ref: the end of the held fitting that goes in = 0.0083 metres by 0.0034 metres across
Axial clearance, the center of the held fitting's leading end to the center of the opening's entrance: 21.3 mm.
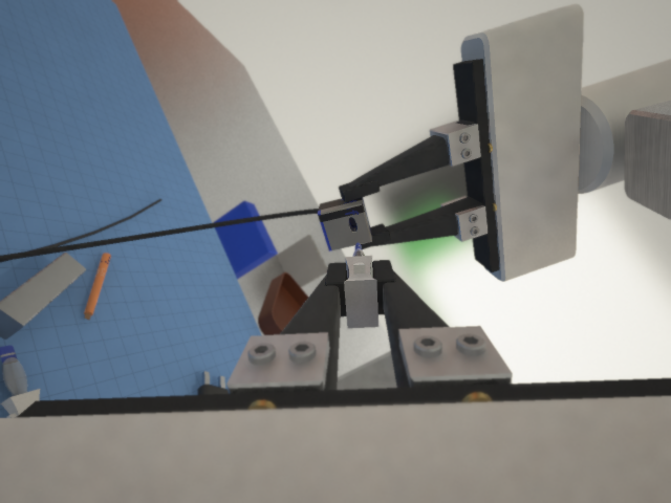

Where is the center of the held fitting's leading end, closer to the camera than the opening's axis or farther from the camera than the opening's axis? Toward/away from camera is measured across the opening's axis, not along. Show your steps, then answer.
Tip at (358, 249), opening at (352, 225)
Gap along the axis ≈ 21.3 mm
Pushed straight in, it lands at (357, 231)
Its miss has a component of 6.3 px farther from the camera
Scale that way ≈ 1.73 px/mm
Offset = 6.3 / 1.73 = 3.6 mm
So: Farther
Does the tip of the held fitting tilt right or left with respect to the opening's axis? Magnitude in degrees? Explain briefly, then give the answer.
Tip at (358, 249)
50 mm back along its center line: (361, 293)
If it were straight, that would be at (360, 314)
The difference has a component of 1.0 px right
At about 2.86 px/mm, that's 1.0 / 2.86 = 0.3 mm
Its back end leans asin(0.3 / 50) = 0° that way
So: 0°
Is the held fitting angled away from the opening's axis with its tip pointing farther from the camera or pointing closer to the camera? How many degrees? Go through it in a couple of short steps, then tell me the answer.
If it were straight, the held fitting would be seen about 28° from end-on
It's seen about 18° from end-on
Its back end leans 28 - 18 = 10° closer to the camera, so its tip points farther from the camera
So: Farther, 10°
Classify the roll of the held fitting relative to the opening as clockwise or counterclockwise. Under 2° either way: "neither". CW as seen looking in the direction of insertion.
Clockwise
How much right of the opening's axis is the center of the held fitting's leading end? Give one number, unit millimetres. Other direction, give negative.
2.6
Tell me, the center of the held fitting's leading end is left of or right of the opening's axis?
Right
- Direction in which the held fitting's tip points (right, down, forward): [0.04, -0.31, 0.95]
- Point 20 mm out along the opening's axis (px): (352, 241)
